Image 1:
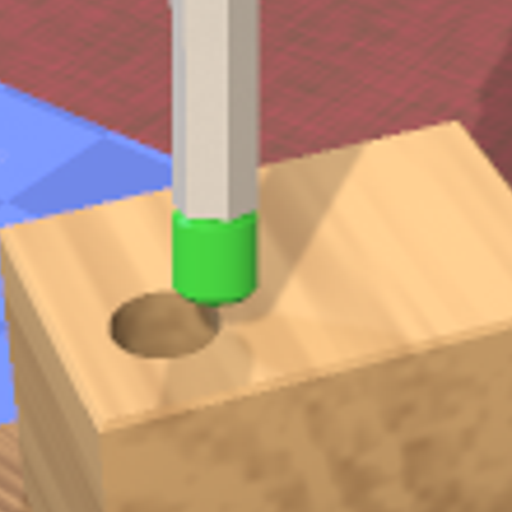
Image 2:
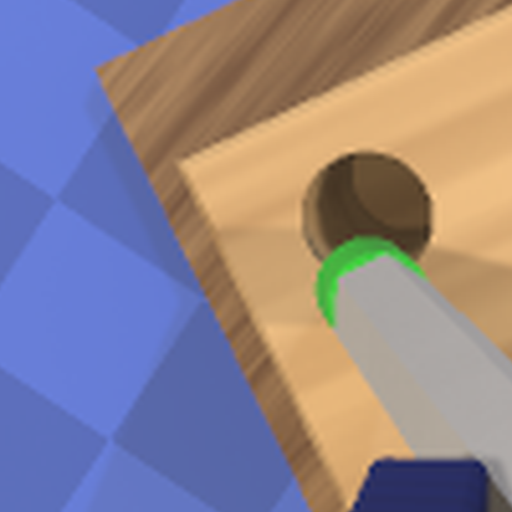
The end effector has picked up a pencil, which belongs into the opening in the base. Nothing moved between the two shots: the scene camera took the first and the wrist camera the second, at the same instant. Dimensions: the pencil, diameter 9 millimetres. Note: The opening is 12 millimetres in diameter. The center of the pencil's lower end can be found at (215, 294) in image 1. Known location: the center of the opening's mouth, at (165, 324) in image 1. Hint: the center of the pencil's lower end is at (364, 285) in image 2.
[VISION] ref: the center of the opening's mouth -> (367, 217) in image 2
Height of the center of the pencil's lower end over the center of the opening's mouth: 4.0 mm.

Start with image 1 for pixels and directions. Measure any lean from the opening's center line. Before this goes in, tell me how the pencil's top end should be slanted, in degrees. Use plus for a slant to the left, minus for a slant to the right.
+3°
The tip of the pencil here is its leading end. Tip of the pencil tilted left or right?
Left
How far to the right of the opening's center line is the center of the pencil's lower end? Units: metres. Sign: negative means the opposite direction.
0.0055
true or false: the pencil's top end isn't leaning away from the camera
false
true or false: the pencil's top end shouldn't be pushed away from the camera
true
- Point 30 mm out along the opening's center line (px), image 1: (147, 85)
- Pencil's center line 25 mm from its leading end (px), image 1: (214, 65)
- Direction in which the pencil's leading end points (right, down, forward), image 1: [0.01, 0.95, 0.32]
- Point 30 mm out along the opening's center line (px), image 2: (316, 272)
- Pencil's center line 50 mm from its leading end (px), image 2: (484, 430)
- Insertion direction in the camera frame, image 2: [0.05, -0.13, 0.99]
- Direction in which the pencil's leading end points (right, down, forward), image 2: [-0.23, -0.14, 0.96]
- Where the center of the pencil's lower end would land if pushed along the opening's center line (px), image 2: (370, 278)
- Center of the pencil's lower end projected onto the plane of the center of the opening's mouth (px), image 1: (217, 324)
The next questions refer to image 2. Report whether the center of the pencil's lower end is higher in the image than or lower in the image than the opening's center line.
Lower
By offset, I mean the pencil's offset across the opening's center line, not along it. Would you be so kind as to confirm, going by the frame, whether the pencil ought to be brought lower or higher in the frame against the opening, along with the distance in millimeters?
Higher, 5.5 mm
